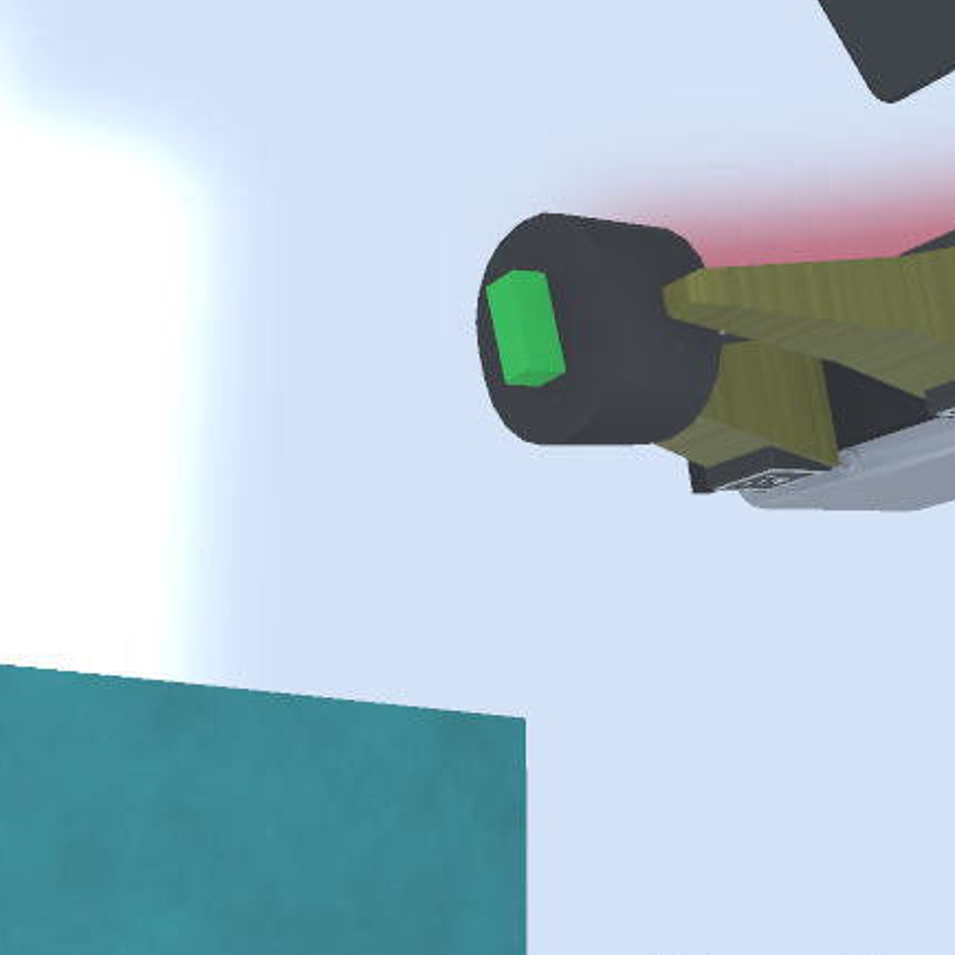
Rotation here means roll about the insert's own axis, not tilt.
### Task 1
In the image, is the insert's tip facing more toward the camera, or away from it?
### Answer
Toward
